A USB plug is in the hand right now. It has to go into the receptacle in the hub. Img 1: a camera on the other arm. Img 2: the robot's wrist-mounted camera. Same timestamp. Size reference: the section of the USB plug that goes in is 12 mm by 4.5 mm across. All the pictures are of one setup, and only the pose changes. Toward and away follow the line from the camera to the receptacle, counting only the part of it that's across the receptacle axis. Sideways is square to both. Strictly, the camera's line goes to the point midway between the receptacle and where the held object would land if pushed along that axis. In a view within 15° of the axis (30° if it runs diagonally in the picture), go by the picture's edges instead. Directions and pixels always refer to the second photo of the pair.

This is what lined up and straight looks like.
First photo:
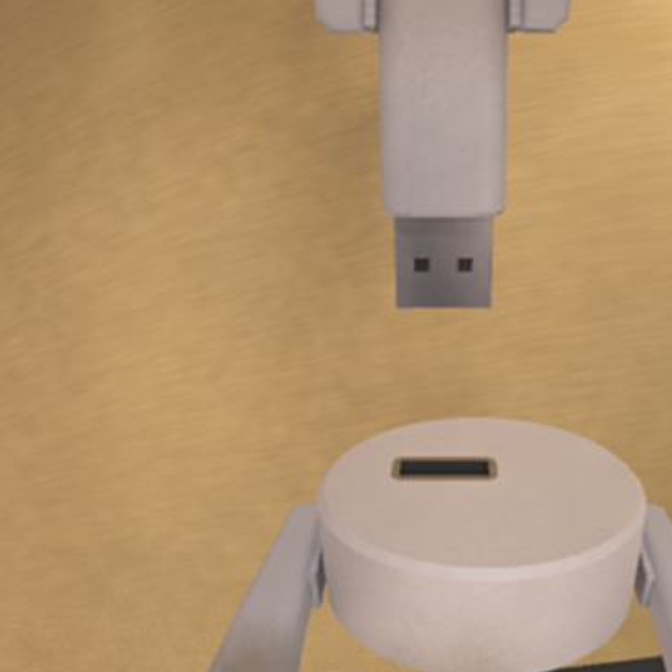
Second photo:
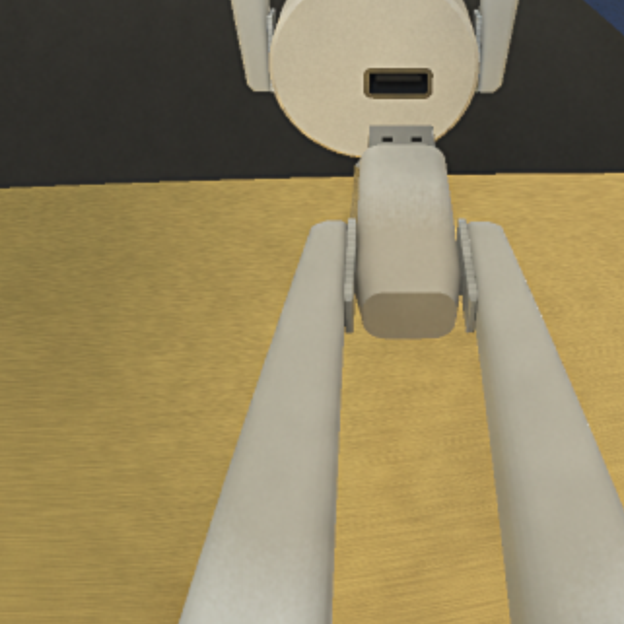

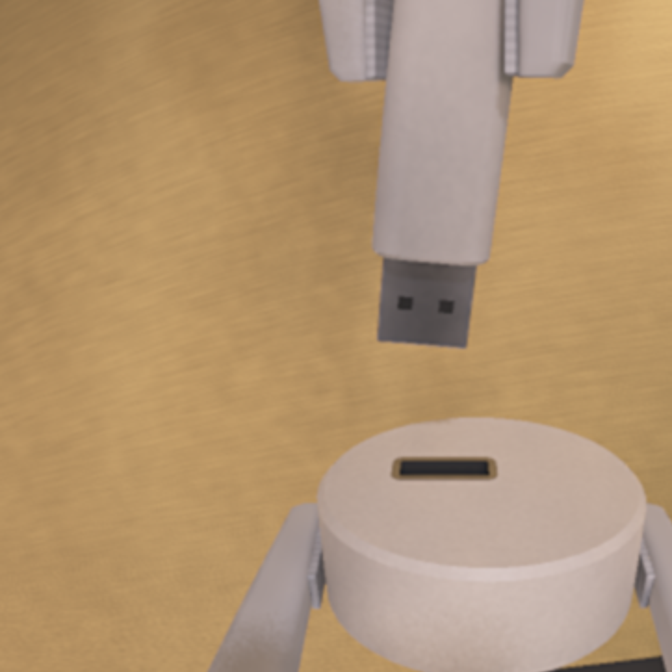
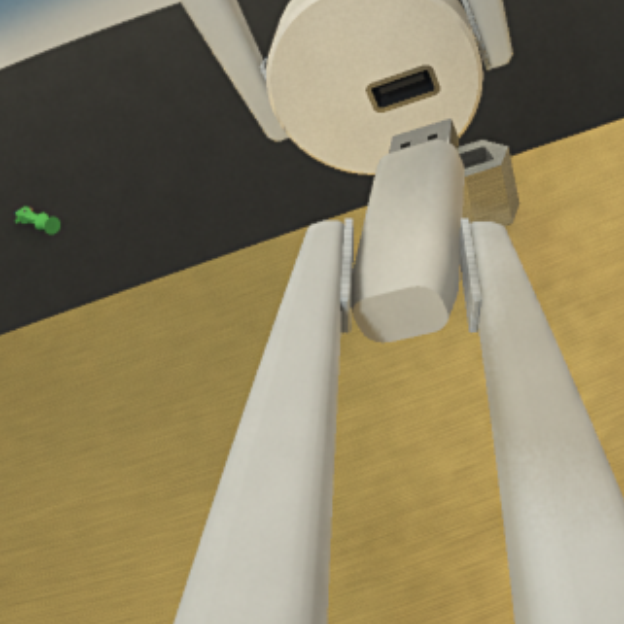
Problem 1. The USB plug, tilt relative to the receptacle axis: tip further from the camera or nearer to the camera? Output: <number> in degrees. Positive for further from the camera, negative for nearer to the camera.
1
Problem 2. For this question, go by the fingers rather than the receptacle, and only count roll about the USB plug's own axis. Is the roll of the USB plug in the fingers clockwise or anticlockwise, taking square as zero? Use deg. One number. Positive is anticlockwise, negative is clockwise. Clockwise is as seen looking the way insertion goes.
23
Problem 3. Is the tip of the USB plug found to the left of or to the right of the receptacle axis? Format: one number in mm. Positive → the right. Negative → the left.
4
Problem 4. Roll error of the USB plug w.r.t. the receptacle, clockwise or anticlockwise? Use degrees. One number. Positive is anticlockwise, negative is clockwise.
2
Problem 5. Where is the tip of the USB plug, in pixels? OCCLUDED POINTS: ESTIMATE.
(425, 136)
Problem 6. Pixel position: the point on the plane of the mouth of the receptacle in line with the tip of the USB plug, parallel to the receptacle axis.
(420, 95)

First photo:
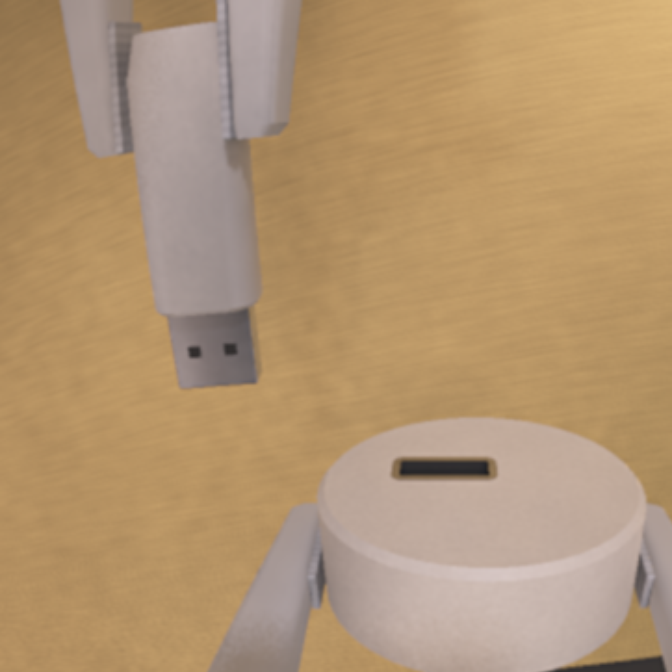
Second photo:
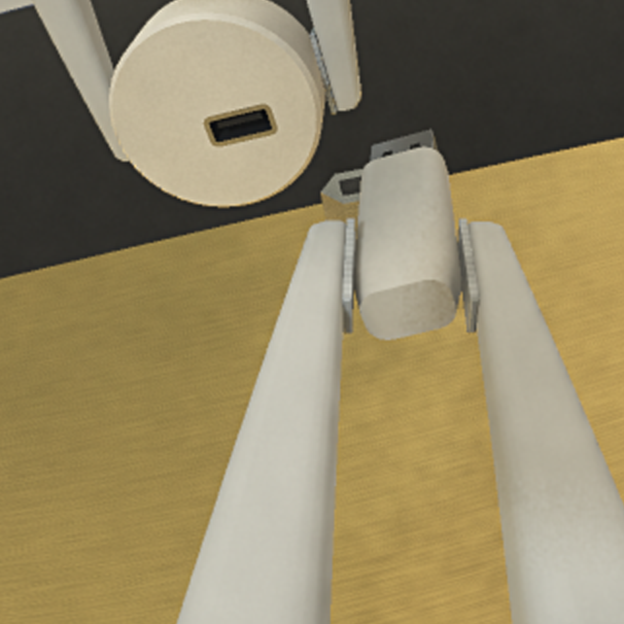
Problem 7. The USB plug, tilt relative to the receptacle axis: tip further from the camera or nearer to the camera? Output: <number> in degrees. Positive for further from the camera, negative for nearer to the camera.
4
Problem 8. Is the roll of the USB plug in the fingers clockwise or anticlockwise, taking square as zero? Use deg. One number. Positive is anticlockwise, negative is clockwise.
18
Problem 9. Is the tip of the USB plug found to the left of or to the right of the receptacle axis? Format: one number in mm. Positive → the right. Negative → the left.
33
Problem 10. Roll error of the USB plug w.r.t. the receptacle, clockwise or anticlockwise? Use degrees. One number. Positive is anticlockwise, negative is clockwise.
4
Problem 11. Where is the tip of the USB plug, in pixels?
(404, 147)
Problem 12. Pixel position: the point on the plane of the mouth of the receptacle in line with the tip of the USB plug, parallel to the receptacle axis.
(402, 119)

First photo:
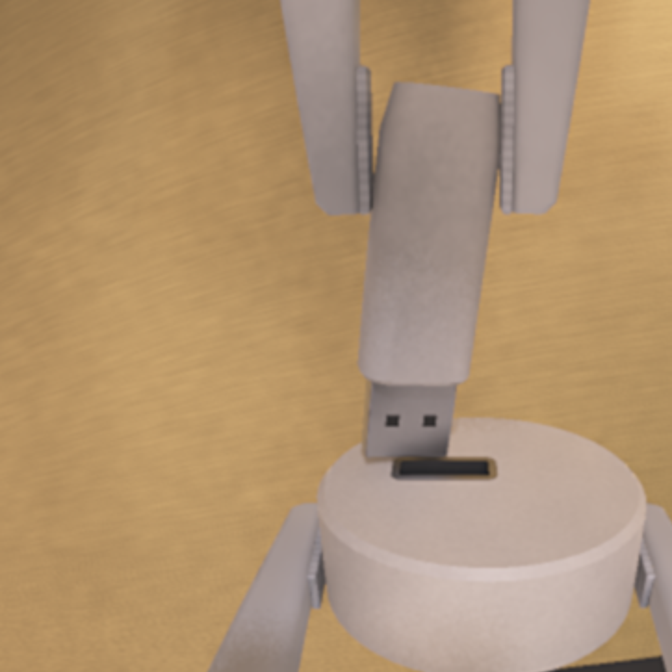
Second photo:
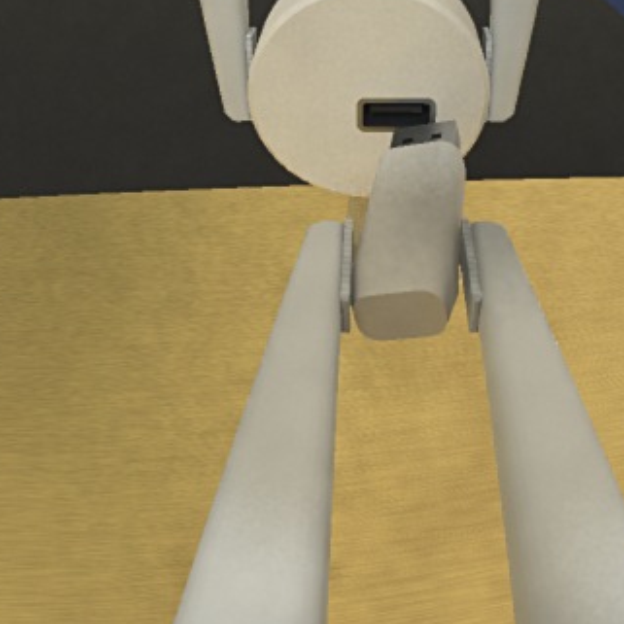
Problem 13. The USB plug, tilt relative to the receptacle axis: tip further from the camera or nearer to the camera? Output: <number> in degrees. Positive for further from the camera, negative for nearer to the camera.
2
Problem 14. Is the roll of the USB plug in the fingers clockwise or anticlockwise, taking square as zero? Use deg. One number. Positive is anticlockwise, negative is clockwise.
14
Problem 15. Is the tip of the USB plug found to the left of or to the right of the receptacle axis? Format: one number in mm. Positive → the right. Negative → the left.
6
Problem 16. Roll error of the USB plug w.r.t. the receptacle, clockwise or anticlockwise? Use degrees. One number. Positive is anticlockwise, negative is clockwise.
14
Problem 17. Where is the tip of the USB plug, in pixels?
(427, 134)
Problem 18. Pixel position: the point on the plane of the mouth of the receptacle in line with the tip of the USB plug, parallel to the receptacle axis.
(426, 130)

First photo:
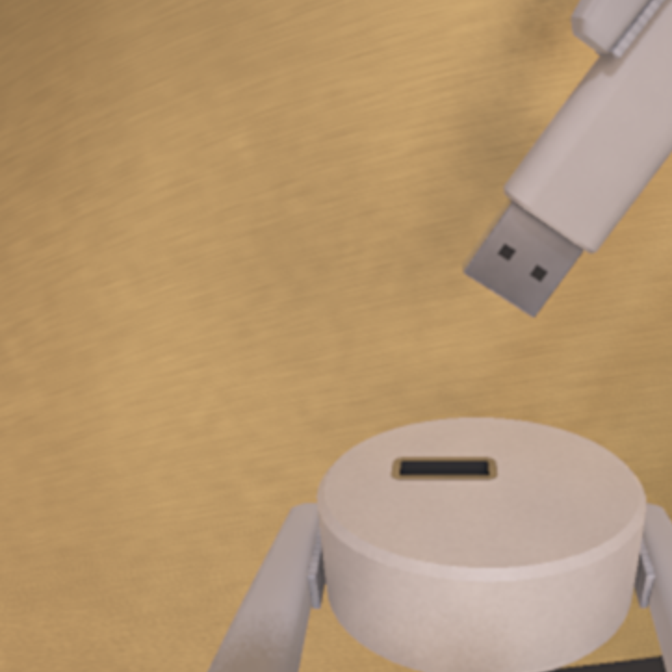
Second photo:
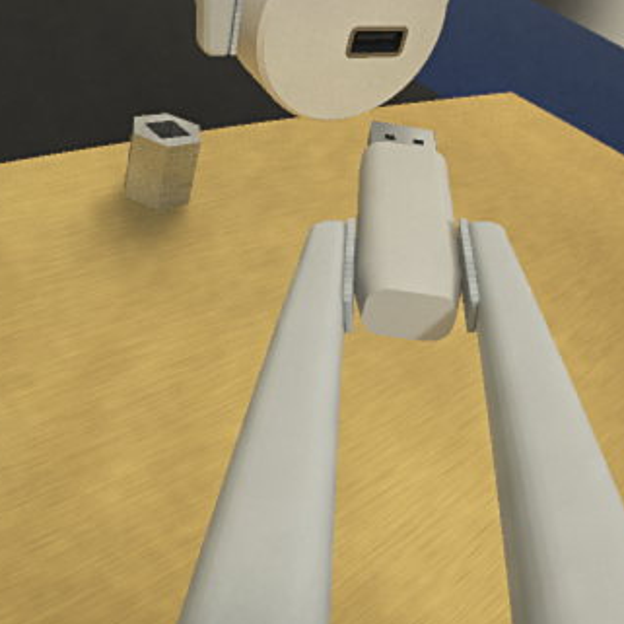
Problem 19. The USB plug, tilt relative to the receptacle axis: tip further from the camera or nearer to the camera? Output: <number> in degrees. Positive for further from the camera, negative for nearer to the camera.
28
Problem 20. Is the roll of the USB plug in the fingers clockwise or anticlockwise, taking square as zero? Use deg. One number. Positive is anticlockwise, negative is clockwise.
-11
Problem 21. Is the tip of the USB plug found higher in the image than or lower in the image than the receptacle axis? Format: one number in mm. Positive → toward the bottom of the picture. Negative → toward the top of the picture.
11
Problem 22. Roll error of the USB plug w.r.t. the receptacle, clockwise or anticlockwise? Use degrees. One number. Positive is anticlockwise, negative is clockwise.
3
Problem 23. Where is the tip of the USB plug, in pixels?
(400, 135)
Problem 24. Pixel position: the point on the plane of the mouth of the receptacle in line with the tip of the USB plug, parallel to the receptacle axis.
(339, 77)

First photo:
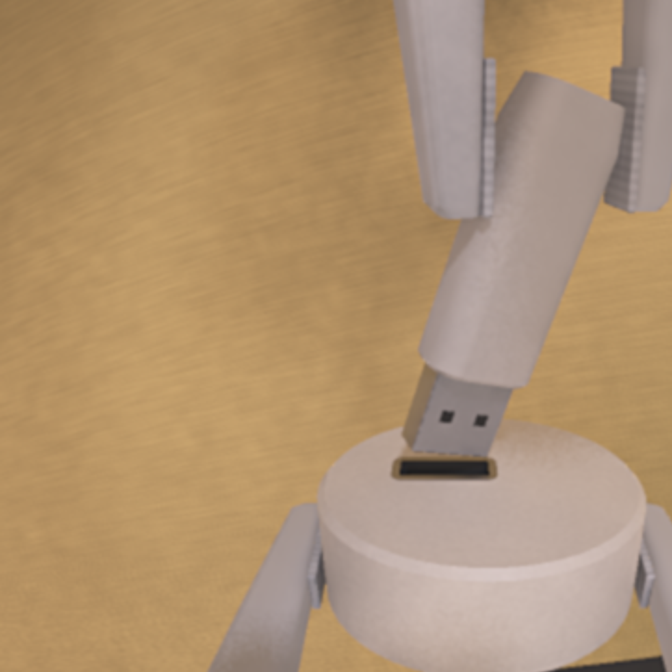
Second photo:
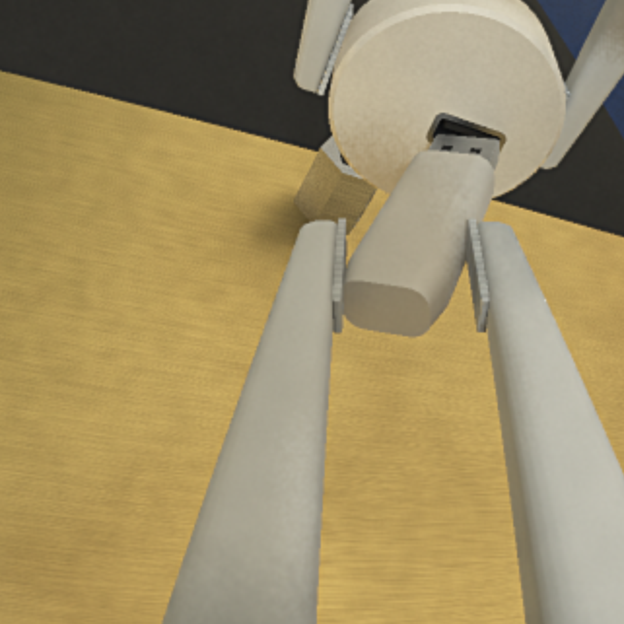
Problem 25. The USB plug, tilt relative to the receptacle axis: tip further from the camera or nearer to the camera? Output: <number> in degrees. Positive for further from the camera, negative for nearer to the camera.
9
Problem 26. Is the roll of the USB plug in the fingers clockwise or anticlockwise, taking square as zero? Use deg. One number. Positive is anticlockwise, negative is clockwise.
4
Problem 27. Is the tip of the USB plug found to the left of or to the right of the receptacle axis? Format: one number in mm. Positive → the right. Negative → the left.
0
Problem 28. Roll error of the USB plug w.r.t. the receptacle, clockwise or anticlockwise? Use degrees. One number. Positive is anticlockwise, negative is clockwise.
25
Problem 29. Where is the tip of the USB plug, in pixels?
(468, 146)
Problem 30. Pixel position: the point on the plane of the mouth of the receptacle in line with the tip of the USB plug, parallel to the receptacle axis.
(467, 136)
